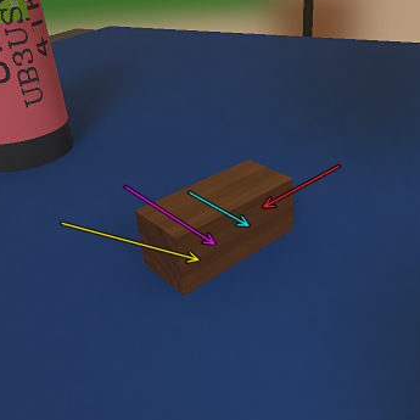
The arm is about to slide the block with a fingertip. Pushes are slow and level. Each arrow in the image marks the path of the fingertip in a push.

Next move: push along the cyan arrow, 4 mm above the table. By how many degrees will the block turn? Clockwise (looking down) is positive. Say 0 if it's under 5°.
38
